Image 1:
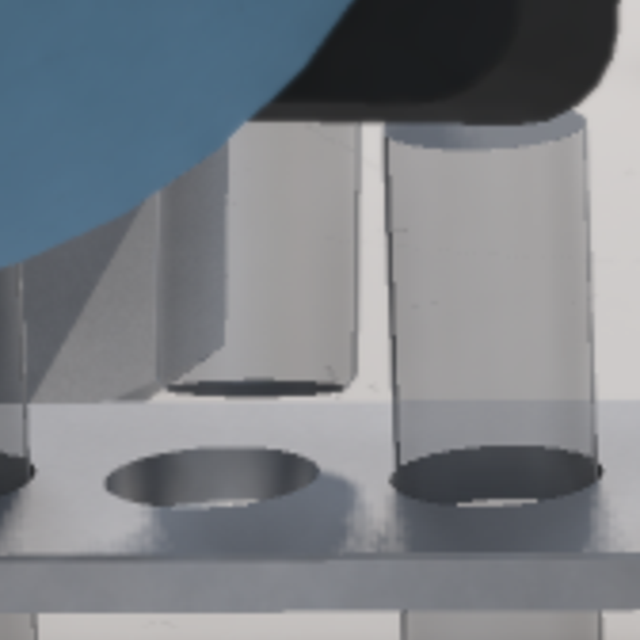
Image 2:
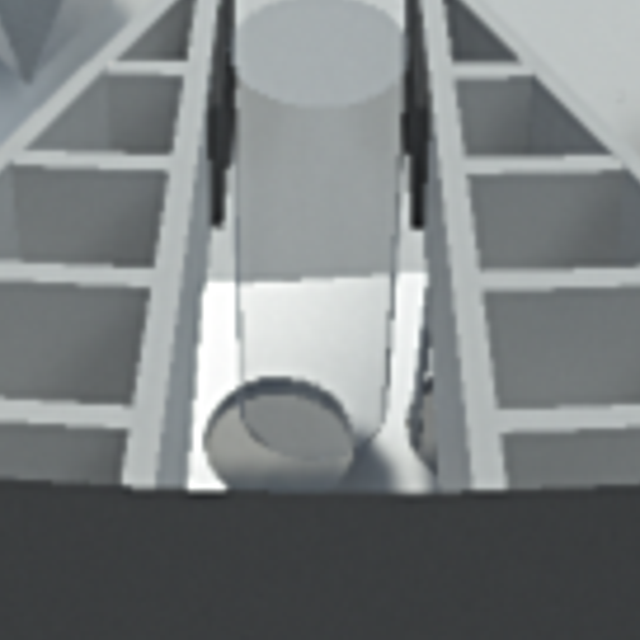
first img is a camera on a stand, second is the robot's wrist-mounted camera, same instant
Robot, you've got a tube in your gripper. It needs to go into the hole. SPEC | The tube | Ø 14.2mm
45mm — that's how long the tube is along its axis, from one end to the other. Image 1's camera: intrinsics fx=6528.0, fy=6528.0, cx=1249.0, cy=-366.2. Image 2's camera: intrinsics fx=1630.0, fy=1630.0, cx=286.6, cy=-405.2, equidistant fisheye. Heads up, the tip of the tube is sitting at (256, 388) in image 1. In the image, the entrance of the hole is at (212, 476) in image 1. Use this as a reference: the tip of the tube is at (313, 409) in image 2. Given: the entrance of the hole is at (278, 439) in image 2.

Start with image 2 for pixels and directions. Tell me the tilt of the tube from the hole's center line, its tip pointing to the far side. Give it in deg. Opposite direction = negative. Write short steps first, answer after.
If it were straight, the tube would be seen about 28° from end-on
It's seen about 38° from end-on
Its tail end leans 38 - 28 = 10° to the far side, so its tip points to the near side
=> -10
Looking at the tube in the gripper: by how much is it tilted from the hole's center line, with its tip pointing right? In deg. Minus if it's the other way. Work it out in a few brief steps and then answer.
Tip at (313, 409)
30 mm back along its center line: (317, 189)
If it were straight, that would be at (315, 239)
The difference has a component of 3.2 px right
At about 12.18 px/mm, that's 3.2 / 12.18 = 0.3 mm
Its tail end leans asin(0.3 / 30) = 1° that way, so its tip points left
=> -1
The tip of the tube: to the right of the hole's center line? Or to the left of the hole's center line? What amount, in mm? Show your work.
Tip at (313, 409), hole at (278, 439)
Gap along the axis ≈ 6.4 mm
Pushed straight in, it lands at (312, 438)
Its miss has a component of 34.3 px right
Scale that way ≈ 10.23 px/mm
Offset = 34.3 / 10.23 = 3.4 mm
=> Right, 3.4 mm
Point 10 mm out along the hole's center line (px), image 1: (206, 338)
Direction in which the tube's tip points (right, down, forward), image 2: [0.00, 0.92, 0.39]
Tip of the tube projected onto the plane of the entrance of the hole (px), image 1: (259, 477)
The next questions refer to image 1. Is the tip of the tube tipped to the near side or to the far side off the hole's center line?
Near side
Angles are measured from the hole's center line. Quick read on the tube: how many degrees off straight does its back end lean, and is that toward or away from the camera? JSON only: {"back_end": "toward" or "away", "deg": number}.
{"back_end": "away", "deg": 10}
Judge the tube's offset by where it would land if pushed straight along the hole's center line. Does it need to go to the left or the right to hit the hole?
left
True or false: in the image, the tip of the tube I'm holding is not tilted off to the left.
False
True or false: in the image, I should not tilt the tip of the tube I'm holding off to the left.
True
